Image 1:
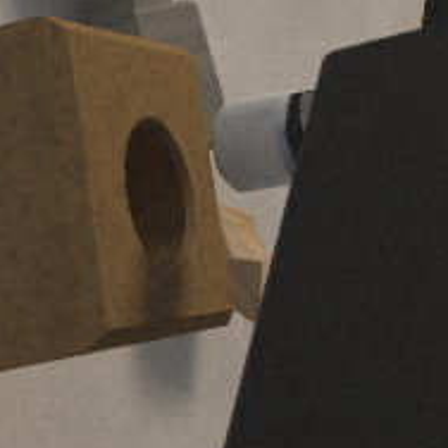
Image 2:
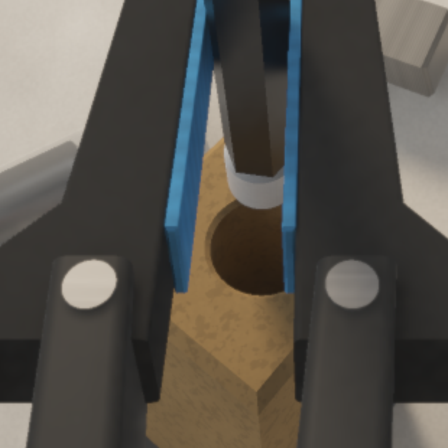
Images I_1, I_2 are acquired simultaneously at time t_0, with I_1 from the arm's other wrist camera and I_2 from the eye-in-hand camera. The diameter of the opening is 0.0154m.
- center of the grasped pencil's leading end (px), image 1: (229, 148)
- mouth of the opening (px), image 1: (161, 193)
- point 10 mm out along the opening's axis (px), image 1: (246, 174)
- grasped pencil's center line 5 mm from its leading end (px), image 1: (270, 141)
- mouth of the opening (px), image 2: (263, 242)
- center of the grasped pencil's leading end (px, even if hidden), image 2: (263, 179)
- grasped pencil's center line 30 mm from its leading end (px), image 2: (251, 57)
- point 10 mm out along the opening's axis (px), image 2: (260, 202)
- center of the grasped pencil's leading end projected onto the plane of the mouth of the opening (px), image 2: (265, 205)
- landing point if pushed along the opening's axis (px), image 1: (174, 160)
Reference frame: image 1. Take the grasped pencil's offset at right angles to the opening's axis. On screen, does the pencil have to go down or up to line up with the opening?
Down
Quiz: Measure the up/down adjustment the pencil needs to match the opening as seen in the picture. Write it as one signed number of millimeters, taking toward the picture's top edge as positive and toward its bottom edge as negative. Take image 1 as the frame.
-3 mm
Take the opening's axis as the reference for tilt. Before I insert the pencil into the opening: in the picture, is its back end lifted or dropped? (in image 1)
Dropped
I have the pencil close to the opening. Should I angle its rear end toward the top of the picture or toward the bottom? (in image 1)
Top
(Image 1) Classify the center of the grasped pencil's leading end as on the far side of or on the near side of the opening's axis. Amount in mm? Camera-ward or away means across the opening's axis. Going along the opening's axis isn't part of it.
far side, 5 mm
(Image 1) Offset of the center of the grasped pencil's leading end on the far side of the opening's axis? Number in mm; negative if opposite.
5
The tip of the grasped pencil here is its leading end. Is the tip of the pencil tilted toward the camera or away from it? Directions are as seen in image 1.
away
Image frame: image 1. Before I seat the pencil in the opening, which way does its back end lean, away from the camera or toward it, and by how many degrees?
Toward the camera, by 5 degrees.
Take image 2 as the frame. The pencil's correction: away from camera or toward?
Toward the camera.
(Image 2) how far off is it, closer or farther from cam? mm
farther, 6 mm
